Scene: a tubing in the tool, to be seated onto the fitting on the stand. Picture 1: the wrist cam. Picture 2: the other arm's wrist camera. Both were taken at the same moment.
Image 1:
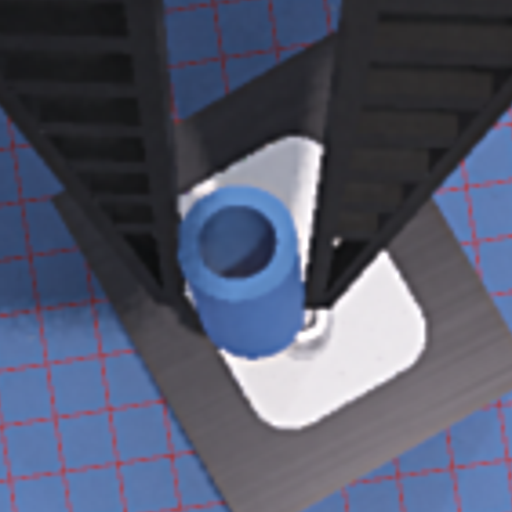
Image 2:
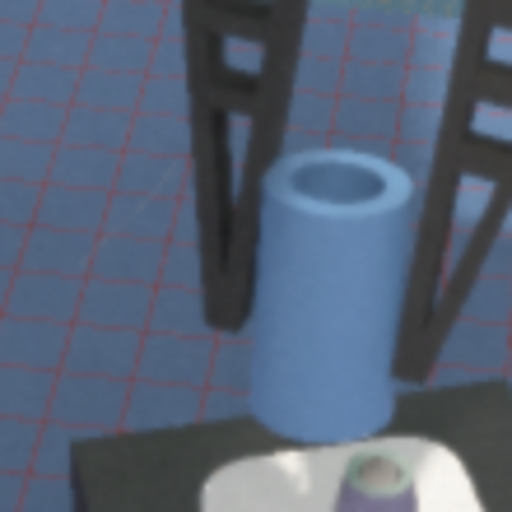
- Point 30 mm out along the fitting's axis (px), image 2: [398, 254]
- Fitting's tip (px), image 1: [302, 315]
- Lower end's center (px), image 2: [321, 406]
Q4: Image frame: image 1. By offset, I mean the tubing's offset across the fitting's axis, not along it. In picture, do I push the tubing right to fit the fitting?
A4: Yes
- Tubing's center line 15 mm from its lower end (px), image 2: [330, 281]
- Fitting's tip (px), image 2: [379, 472]
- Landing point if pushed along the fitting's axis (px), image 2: [317, 458]
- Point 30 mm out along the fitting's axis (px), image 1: [301, 287]
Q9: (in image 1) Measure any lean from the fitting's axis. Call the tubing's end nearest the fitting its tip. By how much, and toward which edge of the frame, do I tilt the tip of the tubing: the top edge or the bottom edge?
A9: 11° toward the top edge
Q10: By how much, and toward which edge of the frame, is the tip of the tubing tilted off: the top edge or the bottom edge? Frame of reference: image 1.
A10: 11° toward the bottom edge
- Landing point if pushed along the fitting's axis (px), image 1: [256, 315]
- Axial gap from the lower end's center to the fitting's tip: 7.4 mm
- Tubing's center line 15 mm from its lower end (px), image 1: [245, 274]
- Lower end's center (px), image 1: [254, 309]
